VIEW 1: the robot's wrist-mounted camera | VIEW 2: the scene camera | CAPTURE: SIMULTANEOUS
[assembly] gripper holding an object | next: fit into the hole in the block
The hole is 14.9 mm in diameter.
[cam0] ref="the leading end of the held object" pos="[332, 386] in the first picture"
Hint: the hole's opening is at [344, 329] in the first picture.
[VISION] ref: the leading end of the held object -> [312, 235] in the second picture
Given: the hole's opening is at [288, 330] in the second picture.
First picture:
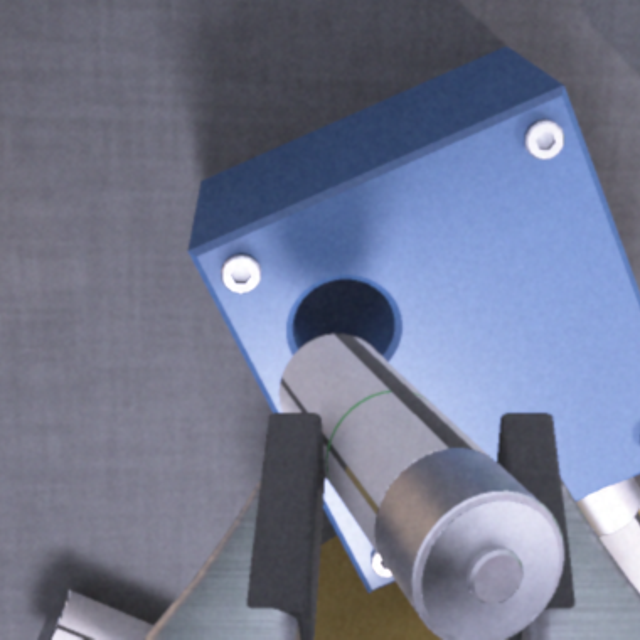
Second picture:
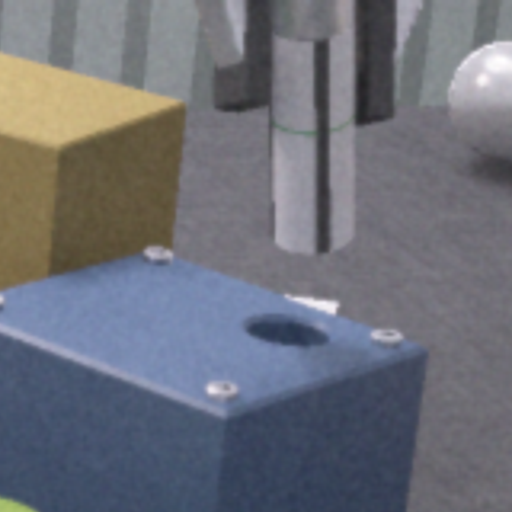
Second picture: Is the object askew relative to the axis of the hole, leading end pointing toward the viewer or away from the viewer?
away
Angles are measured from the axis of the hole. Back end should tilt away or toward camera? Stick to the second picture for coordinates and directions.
away
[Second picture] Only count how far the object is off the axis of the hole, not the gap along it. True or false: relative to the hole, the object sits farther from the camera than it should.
True
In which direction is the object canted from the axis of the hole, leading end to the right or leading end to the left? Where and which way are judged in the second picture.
right
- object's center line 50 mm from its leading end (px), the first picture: [491, 571]
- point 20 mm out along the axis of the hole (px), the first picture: [356, 392]
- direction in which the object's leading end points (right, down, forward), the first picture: [-0.34, -0.19, 0.92]
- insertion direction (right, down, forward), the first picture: [-0.13, -0.32, 0.94]
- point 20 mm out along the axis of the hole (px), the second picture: [302, 218]
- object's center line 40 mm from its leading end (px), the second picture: [310, 19]
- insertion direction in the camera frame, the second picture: [-0.10, 0.87, 0.48]
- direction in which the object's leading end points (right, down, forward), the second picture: [0.03, 0.76, 0.65]
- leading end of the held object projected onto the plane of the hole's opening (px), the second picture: [300, 327]
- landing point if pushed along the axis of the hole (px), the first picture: [325, 334]
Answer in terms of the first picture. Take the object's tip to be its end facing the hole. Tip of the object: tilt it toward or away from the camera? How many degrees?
Toward, 5°
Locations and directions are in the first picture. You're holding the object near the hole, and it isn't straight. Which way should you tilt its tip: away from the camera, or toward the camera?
toward
